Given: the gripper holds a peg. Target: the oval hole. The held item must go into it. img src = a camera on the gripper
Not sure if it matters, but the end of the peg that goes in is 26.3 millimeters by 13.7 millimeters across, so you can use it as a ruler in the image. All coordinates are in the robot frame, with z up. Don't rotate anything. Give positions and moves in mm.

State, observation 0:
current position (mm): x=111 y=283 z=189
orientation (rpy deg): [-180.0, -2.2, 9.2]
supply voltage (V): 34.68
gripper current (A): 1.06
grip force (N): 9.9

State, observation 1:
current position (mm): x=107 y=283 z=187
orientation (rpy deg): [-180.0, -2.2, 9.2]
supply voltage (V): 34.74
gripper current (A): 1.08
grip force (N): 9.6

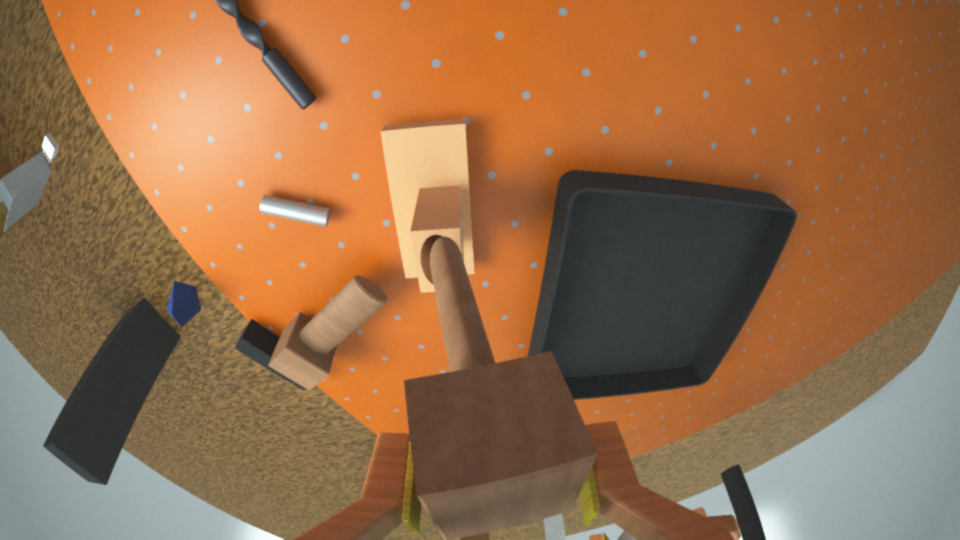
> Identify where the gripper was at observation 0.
x=111 y=283 z=189

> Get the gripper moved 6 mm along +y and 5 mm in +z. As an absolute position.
x=107 y=289 z=192

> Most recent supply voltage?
34.74 V
